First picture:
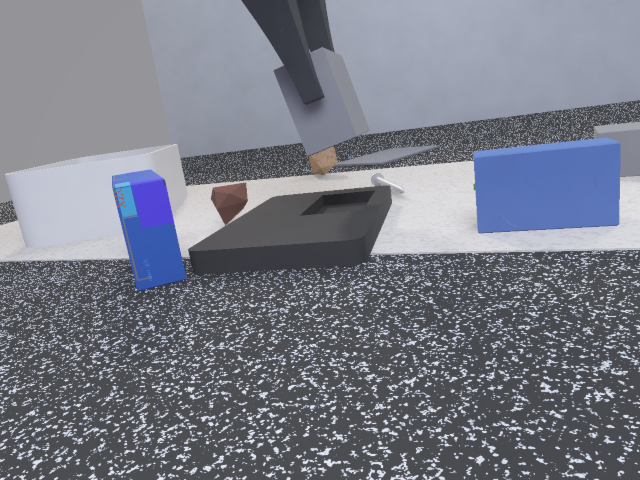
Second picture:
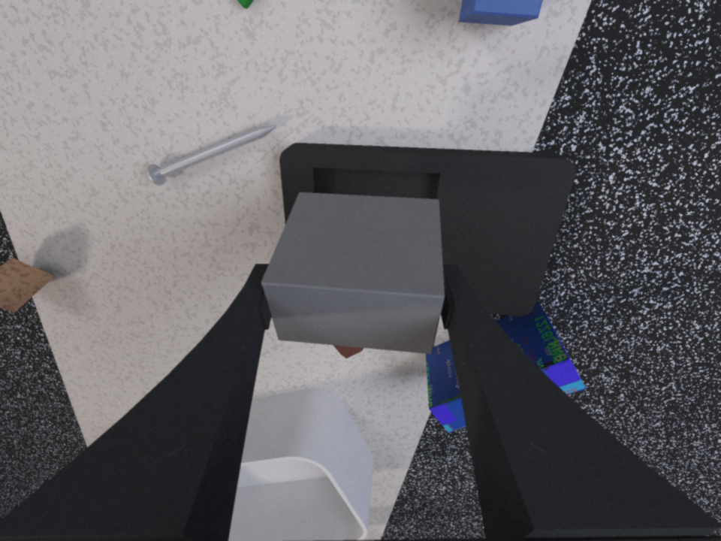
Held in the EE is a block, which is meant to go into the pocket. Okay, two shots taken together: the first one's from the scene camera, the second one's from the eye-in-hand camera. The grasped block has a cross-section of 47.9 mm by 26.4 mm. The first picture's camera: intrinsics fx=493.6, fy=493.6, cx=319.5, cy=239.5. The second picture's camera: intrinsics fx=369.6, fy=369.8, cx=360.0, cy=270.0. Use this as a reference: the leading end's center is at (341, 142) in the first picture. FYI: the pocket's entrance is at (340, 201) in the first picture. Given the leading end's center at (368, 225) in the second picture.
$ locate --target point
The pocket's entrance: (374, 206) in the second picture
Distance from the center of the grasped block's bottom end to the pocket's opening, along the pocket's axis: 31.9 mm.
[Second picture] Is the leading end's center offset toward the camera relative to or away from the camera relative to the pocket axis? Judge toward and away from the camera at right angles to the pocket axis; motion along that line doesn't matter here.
toward
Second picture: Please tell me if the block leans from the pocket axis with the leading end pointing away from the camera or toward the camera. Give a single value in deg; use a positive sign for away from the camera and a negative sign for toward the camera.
-14
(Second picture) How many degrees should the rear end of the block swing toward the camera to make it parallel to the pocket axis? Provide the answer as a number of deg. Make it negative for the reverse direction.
+14
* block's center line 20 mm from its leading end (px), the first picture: (327, 106)
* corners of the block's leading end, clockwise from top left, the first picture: (307, 156), (327, 147), (369, 130), (357, 136)
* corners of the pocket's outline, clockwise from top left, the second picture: (312, 167), (440, 173), (431, 243), (316, 236)
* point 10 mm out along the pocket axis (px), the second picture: (372, 215)
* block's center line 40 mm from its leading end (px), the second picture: (353, 310)
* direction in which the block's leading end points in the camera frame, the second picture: [0.12, -0.70, 0.71]
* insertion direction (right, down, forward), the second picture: [0.11, -0.50, 0.86]
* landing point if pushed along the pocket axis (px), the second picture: (374, 197)
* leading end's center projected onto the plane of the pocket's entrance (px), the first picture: (348, 201)
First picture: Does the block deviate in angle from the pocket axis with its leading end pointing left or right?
right
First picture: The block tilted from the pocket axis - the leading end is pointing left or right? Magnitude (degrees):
right, 14 deg
